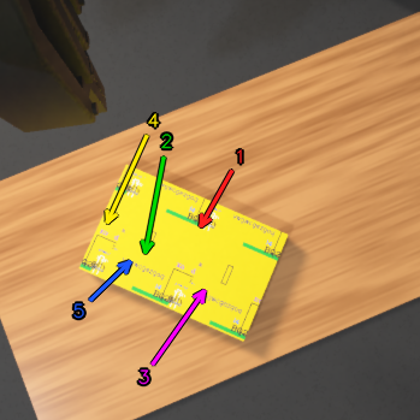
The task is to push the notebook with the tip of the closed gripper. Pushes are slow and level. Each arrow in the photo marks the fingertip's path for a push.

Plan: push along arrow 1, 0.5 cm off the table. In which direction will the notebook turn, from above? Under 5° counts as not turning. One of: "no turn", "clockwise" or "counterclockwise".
no turn
